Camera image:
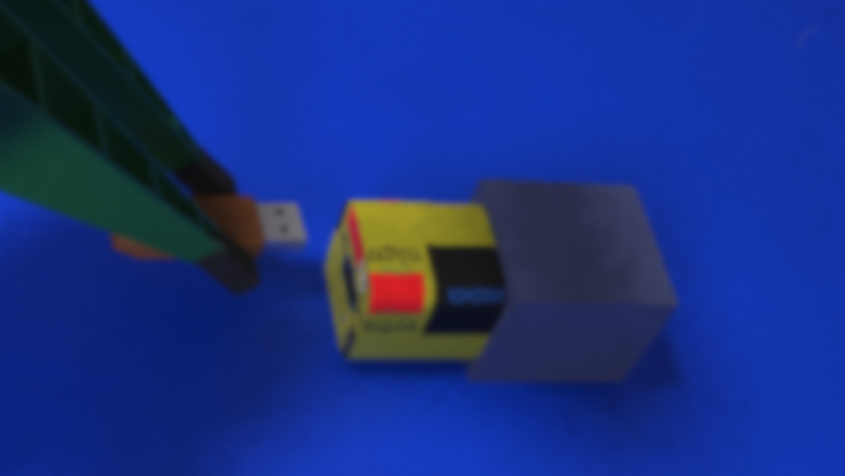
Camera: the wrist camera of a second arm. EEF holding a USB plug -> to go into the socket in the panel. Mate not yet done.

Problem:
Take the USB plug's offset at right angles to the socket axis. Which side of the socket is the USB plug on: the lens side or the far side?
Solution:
the far side
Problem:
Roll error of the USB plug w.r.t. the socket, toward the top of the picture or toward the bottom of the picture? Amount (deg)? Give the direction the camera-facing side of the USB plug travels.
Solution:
Unclear from this view: somewhere between 24° up and 7° down. A closer look or another angle would help.
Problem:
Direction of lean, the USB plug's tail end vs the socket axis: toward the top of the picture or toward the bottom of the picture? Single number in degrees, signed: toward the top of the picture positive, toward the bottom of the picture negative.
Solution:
-1
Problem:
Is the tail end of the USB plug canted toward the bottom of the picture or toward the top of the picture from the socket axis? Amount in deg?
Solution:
1° down
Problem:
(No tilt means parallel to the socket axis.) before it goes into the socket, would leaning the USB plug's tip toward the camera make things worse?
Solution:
no
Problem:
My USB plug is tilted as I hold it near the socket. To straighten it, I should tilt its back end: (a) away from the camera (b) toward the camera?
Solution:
a
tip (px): (300, 226)
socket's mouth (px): (349, 282)
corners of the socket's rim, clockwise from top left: (347, 256), (356, 297), (351, 309), (343, 268)
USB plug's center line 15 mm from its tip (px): (245, 226)
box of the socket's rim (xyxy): [343, 256, 356, 309]
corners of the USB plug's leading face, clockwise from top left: (297, 202), (308, 239), (303, 250), (292, 212)
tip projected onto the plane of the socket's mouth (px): (339, 226)
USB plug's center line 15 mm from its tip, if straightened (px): (243, 225)
